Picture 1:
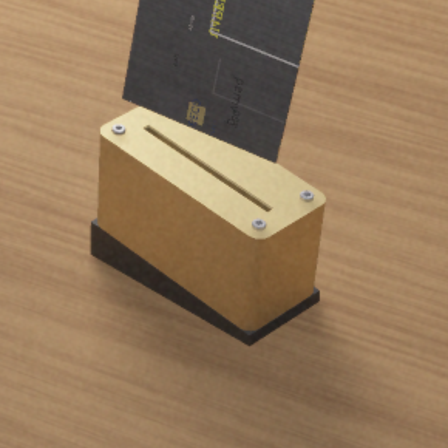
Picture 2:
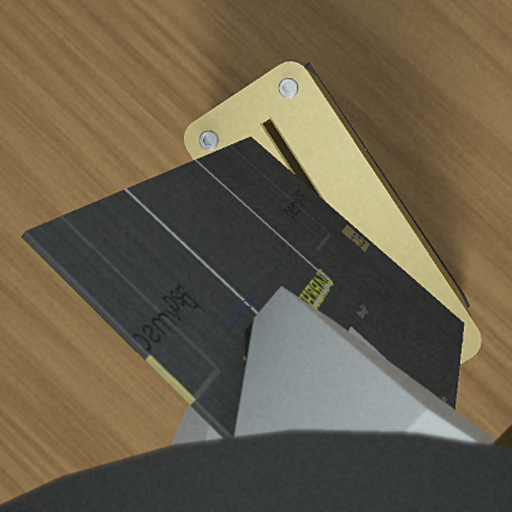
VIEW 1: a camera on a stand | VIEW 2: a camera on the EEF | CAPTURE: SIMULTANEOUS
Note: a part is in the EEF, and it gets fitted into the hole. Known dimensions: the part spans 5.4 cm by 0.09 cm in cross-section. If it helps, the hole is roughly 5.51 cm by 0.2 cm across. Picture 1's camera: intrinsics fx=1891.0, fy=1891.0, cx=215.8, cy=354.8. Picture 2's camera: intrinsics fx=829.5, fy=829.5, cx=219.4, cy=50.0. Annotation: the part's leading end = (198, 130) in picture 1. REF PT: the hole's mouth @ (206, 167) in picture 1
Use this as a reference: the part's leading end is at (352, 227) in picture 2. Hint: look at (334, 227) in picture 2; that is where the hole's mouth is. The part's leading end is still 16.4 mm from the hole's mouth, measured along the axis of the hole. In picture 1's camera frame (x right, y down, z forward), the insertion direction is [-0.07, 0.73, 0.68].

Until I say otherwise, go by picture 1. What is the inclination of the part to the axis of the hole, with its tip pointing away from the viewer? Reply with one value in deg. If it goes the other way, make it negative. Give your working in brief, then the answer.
Tip at (198, 130)
30 mm back along its center line: (216, 43)
If it were straight, that would be at (204, 48)
The difference has a component of 7.3 px away from the viewer
At about 1.91 px/mm, that's 7.3 / 1.91 = 3.8 mm
Its tail end leans asin(3.8 / 30) = 7° that way, so its tip points toward the viewer
Answer: -7

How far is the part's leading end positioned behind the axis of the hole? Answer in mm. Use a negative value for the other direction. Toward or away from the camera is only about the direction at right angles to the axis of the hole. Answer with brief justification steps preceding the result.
Tip at (198, 130), hole at (206, 167)
Gap along the axis ≈ 16.4 mm
Pushed straight in, it lands at (195, 173)
Its miss has a component of 6.4 px toward the viewer
Scale that way ≈ 1.96 px/mm
Offset = 6.4 / 1.96 = 3.3 mm
Answer: -3.3

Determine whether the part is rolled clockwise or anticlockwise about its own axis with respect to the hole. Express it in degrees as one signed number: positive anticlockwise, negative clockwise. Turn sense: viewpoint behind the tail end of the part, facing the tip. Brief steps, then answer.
Across its tip, its midline runs from (126, 100) to (271, 161)
Matched to the hole, that would run from (140, 93) to (258, 169)
So it's rolled about 17° anticlockwise
Answer: 17

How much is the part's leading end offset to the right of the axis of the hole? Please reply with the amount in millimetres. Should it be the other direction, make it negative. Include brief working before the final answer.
Tip at (198, 130), hole at (206, 167)
Gap along the axis ≈ 16.4 mm
Pushed straight in, it lands at (195, 173)
Its miss has a component of 11.1 px to the left
Scale that way ≈ 3.19 px/mm
Offset = 11.1 / 3.19 = 3.5 mm
Answer: -3.5

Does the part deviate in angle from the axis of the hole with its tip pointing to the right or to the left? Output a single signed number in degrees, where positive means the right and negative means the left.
-6

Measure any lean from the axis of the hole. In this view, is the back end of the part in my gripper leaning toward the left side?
No
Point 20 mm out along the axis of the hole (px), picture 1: (210, 115)
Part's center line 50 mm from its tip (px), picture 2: (293, 306)
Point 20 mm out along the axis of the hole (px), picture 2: (330, 241)
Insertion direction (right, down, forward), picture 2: [0.18, 0.08, 0.98]
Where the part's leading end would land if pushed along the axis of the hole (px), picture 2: (354, 217)

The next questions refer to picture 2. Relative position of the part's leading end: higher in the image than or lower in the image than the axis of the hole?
Higher

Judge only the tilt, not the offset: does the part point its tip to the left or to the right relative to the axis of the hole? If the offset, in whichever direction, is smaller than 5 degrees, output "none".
Right

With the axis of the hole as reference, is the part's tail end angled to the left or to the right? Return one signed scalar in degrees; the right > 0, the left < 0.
-8
